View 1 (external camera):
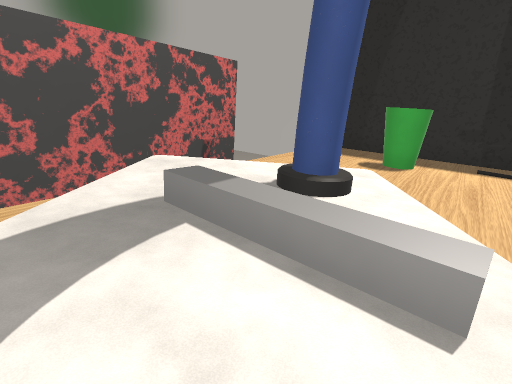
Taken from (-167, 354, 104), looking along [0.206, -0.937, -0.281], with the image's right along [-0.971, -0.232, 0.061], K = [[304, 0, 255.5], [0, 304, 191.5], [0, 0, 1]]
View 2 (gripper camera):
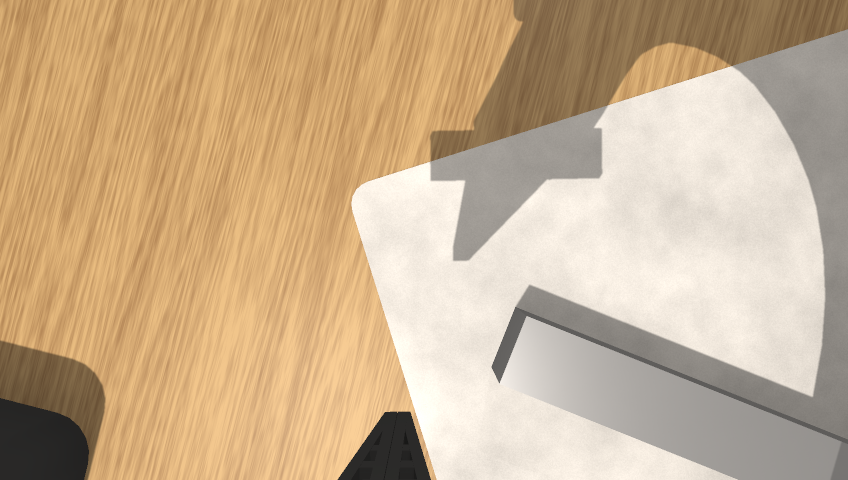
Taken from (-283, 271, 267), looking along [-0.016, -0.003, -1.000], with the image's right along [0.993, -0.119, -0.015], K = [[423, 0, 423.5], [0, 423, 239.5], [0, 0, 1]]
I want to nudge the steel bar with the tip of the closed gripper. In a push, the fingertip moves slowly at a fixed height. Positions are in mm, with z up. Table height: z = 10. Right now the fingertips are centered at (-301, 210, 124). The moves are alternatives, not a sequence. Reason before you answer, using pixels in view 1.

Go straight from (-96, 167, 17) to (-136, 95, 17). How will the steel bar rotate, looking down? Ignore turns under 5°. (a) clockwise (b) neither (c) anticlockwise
Center of mass: (280, 218)
Path: (213, 228) to (283, 205)
Looking along the push, its line passes 30 mm left of the center of mass.
Pushing on the left turns it clockwise.
Answer: a

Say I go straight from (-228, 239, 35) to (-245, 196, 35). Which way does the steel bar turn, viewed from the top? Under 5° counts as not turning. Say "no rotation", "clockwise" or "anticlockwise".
Center of mass: (280, 218)
Path: (474, 305) to (474, 260)
Looking along the push, its line passes 115 mm right of the center of mass.
Pushing on the right turns it counterclockwise.
Answer: anticlockwise

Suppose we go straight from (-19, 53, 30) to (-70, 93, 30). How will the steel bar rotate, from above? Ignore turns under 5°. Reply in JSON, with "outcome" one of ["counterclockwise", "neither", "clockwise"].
Center of mass: (280, 218)
Path: (184, 168) to (215, 182)
Looking along the push, its line passes 1 mm left of the center of mass.
That leaves almost no lever to turn it.
Answer: {"outcome": "neither"}
